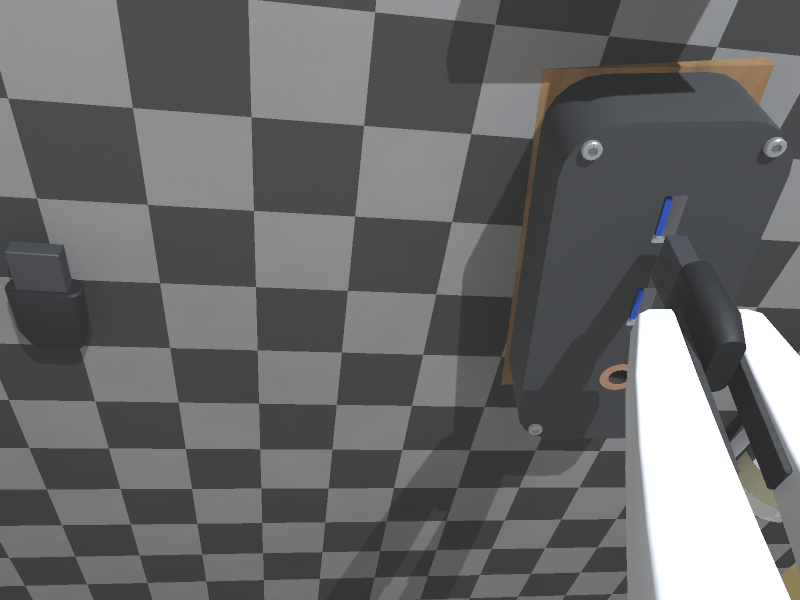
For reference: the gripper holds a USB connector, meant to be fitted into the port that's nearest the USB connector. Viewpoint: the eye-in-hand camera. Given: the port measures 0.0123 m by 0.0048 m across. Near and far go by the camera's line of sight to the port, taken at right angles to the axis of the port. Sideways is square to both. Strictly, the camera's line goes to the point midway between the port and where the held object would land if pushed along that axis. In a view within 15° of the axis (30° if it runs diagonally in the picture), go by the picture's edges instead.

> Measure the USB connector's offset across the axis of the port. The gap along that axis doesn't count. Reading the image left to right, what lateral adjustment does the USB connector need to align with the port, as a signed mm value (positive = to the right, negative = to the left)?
+3 mm

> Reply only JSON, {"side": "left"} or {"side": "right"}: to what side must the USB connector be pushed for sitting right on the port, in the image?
{"side": "right"}

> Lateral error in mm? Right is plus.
-3 mm

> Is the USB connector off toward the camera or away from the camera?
away from the camera

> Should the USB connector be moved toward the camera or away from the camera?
toward the camera
